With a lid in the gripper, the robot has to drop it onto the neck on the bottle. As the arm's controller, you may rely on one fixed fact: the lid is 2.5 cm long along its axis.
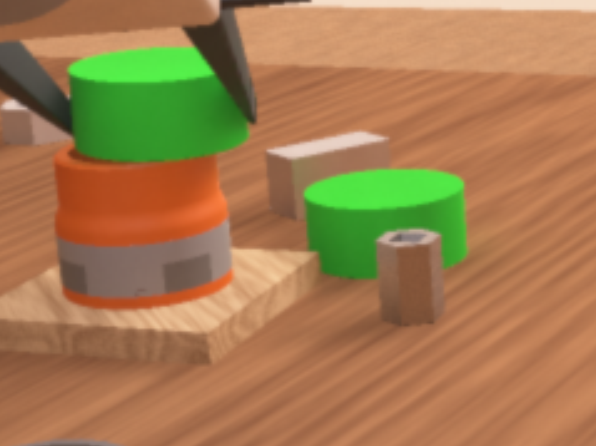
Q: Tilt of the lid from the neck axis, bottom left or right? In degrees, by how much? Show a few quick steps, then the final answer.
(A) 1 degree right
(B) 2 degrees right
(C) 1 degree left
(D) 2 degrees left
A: Bottom at (162, 140)
20 mm back along its center line: (157, 78)
If it were straight, that would be at (155, 78)
The difference has a component of 1.9 px right
At about 3.21 px/mm, that's 1.9 / 3.21 = 0.6 mm
Its tail end leans asin(0.6 / 20) = 2° that way, so its bottom points left
=> D
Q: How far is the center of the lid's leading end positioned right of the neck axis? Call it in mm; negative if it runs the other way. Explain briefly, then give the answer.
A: Bottom at (162, 140), neck at (134, 147)
Gap along the axis ≈ 1.7 mm
Pushed straight on, it lands at (162, 145)
Its miss has a component of 28.4 px right
Scale that way ≈ 3.18 px/mm
Offset = 28.4 / 3.18 = 8.9 mm
=> 8.9
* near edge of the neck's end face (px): (135, 164)
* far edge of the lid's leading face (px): (159, 121)
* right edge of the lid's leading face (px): (248, 134)
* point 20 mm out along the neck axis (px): (127, 85)
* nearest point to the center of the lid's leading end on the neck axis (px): (133, 142)
